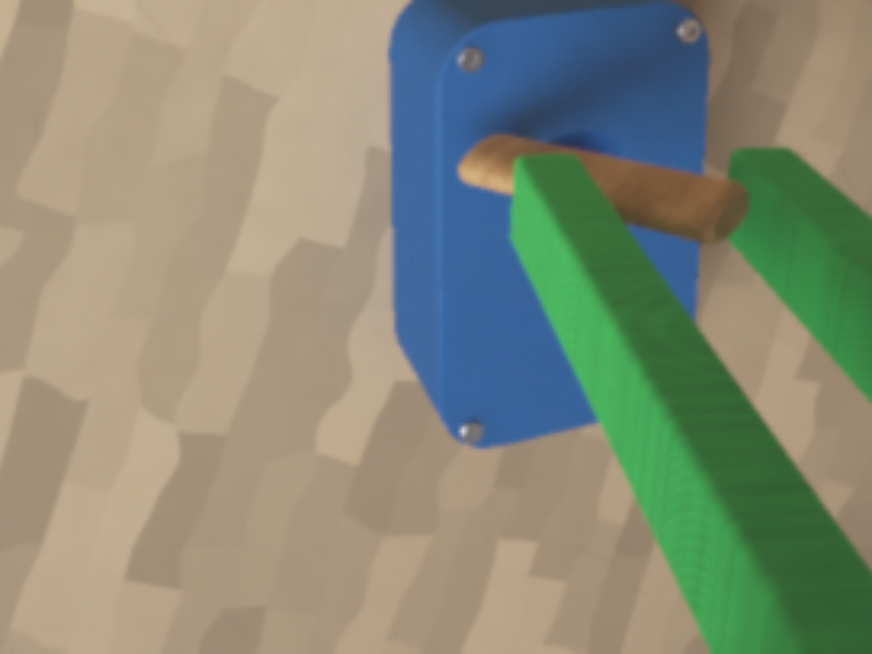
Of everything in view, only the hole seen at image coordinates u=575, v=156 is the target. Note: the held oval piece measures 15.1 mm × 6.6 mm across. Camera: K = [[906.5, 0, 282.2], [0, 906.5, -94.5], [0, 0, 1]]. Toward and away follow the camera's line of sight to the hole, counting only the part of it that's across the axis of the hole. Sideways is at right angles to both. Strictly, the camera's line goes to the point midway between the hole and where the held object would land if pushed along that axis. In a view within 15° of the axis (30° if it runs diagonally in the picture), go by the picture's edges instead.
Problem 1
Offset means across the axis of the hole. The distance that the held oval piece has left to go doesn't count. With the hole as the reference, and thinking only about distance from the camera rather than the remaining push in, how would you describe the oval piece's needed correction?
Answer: Further from the camera

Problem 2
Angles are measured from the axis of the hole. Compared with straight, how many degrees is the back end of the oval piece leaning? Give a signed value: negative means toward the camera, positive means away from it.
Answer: +18°

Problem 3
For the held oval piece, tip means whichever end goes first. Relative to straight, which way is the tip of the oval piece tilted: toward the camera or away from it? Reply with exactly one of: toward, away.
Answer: toward

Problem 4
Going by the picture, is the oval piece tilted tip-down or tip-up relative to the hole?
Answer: tip-down

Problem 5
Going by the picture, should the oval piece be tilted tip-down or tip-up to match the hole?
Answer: tip-up
